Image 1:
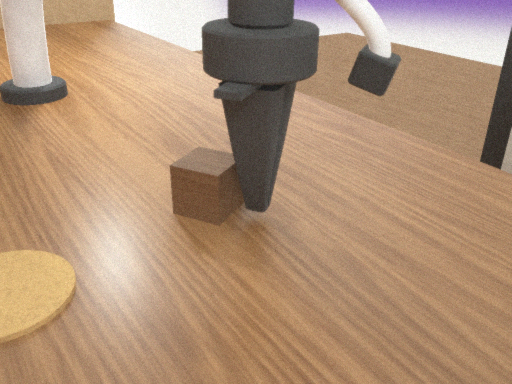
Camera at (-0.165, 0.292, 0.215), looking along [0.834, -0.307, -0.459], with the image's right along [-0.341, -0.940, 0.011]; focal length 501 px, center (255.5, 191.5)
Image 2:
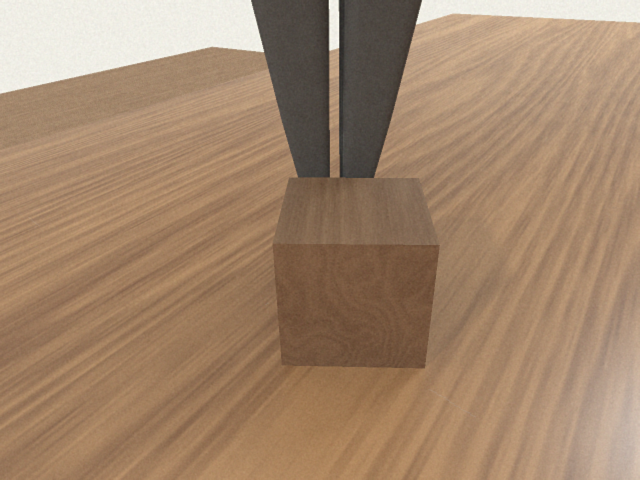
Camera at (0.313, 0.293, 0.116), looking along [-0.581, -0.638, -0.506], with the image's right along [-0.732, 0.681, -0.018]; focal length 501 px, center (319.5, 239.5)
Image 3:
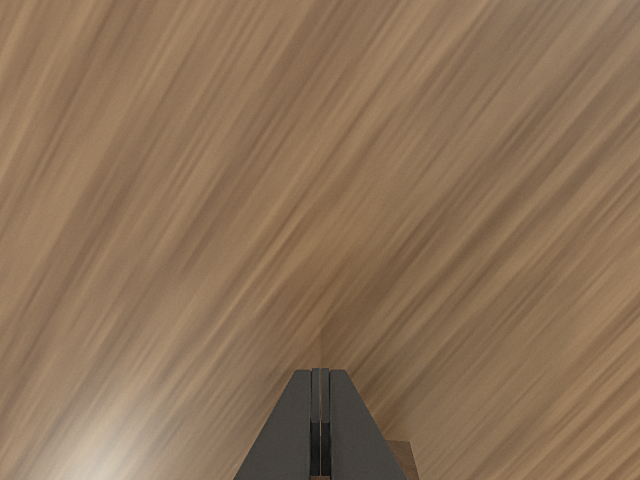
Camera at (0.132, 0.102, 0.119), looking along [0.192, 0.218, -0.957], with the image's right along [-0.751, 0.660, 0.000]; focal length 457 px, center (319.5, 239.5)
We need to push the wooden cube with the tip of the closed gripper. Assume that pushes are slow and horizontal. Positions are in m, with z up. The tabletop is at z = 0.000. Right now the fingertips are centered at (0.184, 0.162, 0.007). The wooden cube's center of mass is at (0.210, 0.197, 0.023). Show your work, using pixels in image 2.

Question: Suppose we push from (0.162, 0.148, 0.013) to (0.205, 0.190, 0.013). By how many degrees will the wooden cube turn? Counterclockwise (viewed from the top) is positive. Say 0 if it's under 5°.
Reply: Center of mass: (353, 267)
Path: (349, 203) to (349, 278)
Looking along the push, its line passes 0.001 m right of the center of mass.
That leaves almost no lever to turn it.
Answer: 0
